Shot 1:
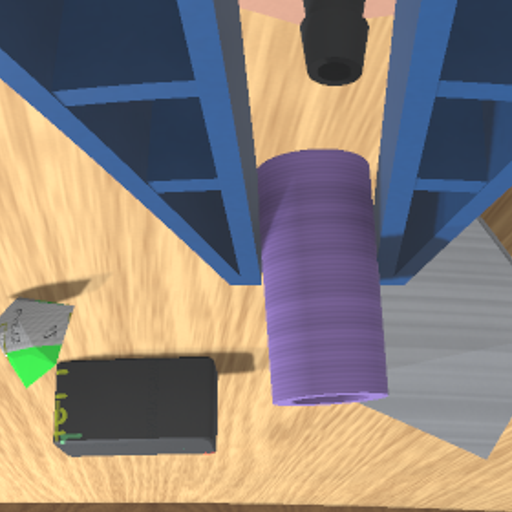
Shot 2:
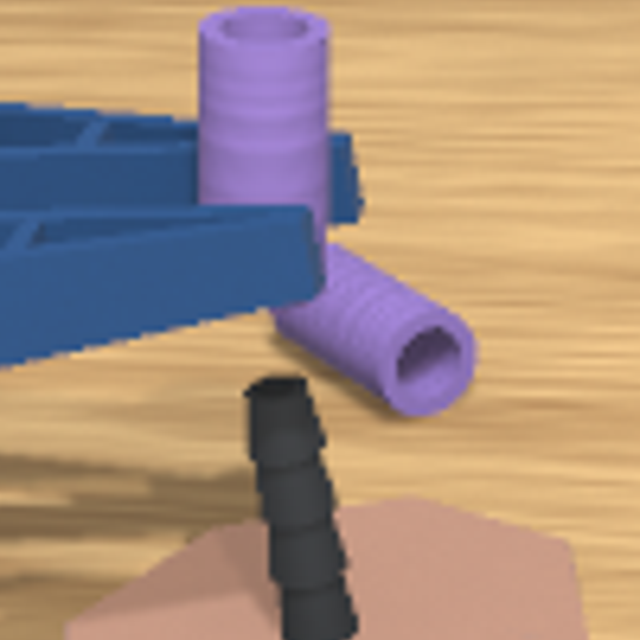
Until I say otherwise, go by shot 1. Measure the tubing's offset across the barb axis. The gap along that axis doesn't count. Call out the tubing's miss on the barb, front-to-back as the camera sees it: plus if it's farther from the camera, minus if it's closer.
+1.3 mm
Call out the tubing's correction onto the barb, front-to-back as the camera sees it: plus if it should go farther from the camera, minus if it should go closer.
-1.3 mm
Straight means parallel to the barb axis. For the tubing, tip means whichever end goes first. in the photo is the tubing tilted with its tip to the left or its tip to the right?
left
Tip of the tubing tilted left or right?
Left
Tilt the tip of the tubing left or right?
Right
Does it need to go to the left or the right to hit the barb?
right
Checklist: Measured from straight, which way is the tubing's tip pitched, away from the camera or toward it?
The tip is pitched 9° toward the camera.
